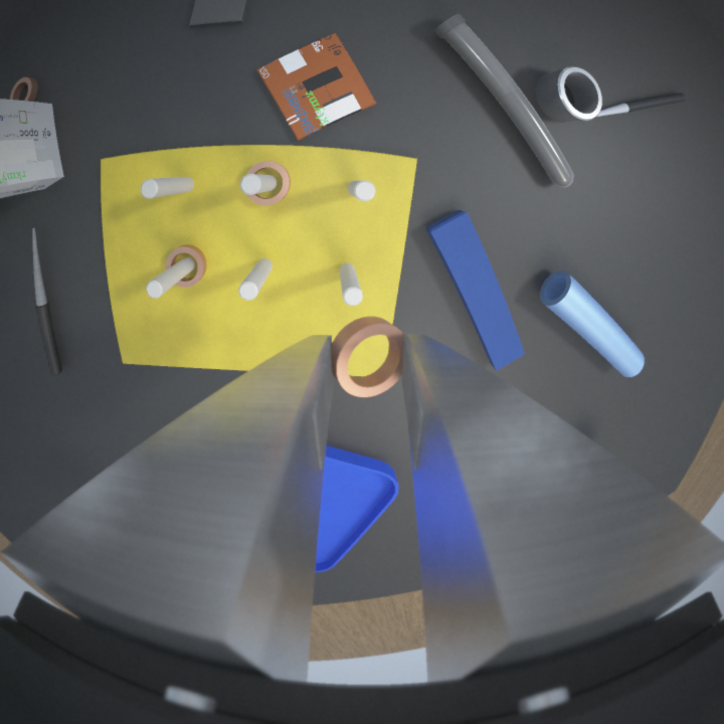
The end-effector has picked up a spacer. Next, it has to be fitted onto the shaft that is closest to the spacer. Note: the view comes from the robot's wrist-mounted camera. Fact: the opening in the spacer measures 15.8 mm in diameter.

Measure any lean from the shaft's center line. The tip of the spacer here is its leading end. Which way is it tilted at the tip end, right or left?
left
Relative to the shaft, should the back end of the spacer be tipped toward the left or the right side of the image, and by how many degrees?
Toward the left side, 19 degrees
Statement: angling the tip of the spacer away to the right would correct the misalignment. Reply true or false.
true
